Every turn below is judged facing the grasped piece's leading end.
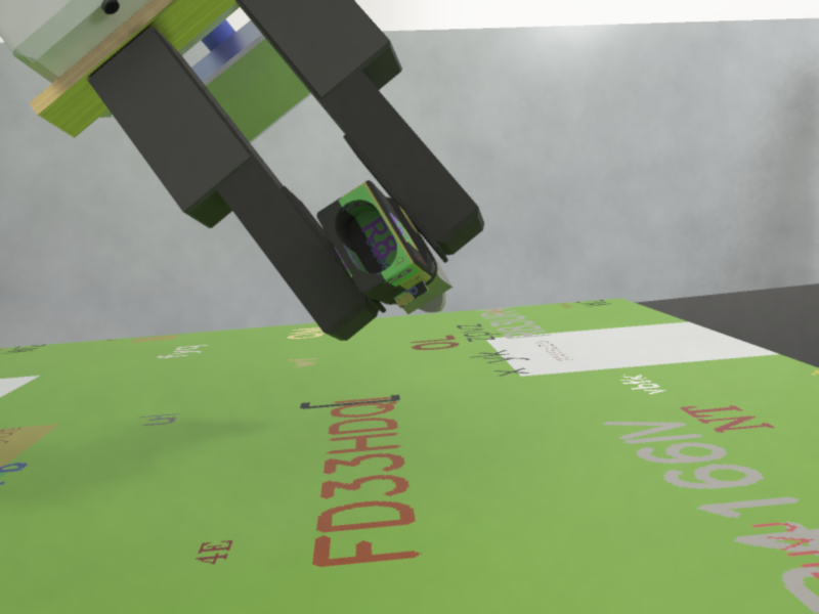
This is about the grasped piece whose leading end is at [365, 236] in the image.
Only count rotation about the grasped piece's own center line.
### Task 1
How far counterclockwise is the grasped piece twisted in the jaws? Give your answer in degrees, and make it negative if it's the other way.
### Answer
-8
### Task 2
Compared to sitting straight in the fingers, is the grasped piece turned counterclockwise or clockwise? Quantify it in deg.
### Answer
8 degrees clockwise
